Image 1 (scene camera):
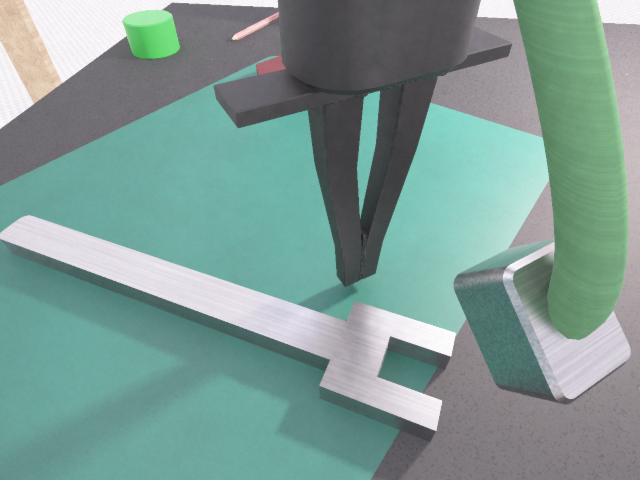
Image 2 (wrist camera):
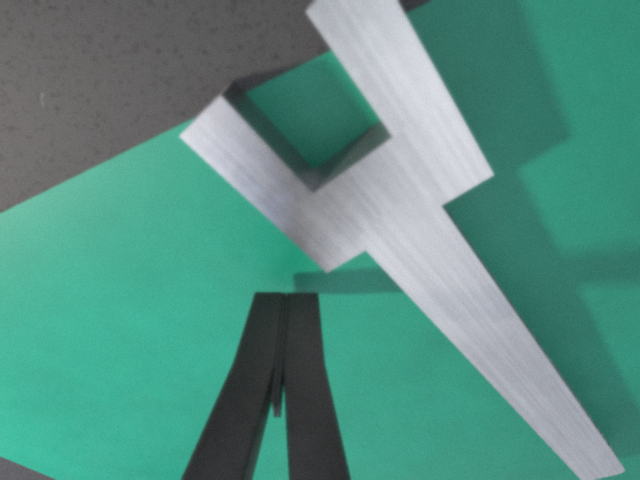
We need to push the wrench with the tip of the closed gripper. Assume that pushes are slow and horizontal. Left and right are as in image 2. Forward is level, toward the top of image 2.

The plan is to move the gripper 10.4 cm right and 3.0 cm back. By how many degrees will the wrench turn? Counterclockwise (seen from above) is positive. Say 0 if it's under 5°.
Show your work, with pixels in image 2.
The push goes from (287, 302) to (550, 354).
In image 2, it goes mostly right.
The center of mass is at (496, 339).
The push's line passes through the center of mass.
Pushing right, through the center of mass, slides it with almost no turn.
Answer: 0

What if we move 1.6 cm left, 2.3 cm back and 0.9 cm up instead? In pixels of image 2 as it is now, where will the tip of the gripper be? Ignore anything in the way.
(245, 363)

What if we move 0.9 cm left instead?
(261, 302)

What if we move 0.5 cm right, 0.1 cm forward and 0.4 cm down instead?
(301, 291)
